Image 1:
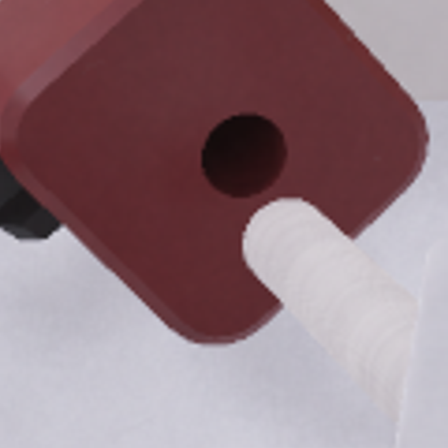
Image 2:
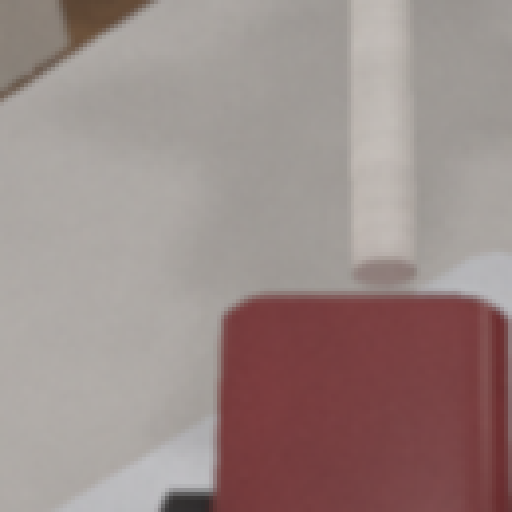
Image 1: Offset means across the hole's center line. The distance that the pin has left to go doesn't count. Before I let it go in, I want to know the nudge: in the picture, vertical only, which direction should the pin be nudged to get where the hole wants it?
Up
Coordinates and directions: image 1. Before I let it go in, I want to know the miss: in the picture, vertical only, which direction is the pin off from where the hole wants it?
Down
